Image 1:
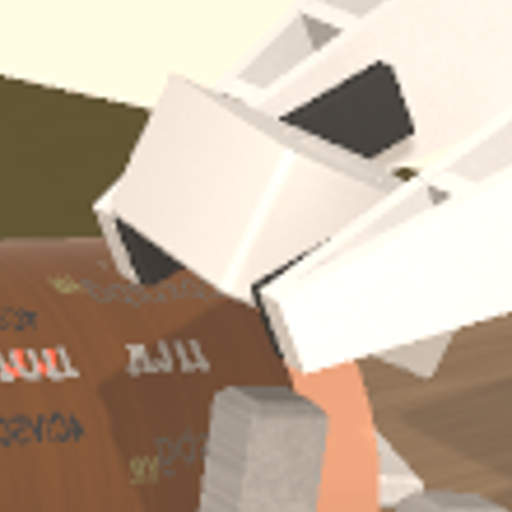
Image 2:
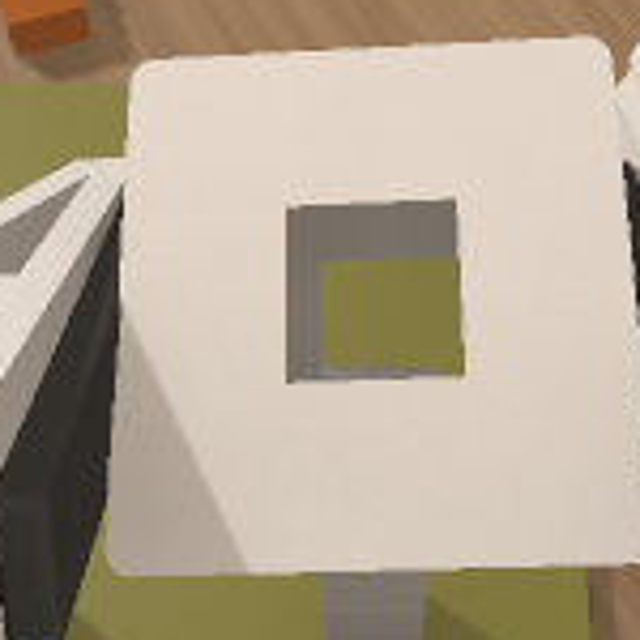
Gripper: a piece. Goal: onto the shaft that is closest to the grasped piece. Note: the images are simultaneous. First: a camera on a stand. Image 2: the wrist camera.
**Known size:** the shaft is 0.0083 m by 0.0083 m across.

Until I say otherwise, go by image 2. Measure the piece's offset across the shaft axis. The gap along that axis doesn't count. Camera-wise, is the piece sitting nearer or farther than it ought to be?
farther

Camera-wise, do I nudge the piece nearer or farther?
nearer

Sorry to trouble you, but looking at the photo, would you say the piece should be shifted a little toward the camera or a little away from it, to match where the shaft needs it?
toward

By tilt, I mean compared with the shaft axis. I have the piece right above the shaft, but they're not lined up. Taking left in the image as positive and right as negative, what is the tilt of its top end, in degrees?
5°

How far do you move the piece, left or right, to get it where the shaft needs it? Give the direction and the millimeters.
1.1 mm left

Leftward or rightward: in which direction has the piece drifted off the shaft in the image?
Rightward

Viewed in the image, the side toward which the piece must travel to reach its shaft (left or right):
Left

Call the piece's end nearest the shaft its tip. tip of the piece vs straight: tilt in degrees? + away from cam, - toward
+18°

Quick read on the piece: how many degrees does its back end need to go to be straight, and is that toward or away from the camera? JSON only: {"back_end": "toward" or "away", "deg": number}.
{"back_end": "away", "deg": 18}

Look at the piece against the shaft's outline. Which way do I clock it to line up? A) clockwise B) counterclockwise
A

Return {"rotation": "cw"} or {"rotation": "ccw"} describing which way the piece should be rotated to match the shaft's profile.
{"rotation": "cw"}
